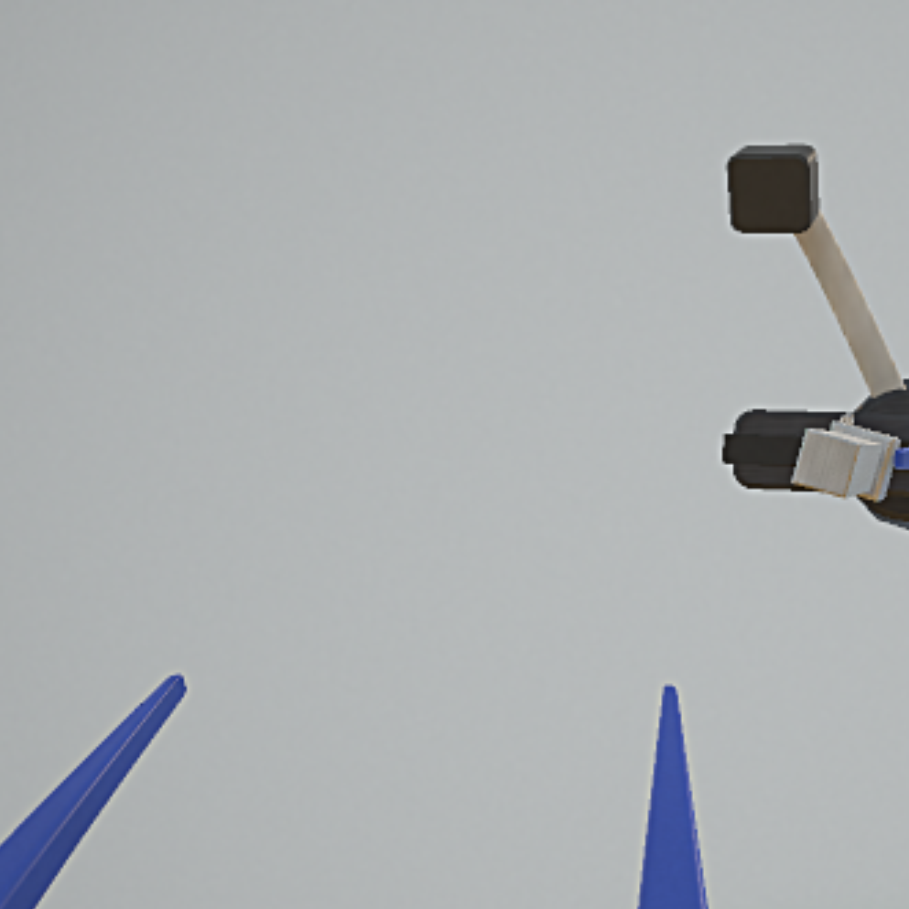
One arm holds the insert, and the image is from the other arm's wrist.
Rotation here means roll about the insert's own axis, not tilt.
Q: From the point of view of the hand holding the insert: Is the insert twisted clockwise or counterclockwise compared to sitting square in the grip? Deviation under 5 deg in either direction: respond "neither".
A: Counterclockwise
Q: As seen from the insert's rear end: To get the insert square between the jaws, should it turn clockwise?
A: Yes
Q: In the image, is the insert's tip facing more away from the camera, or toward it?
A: Toward
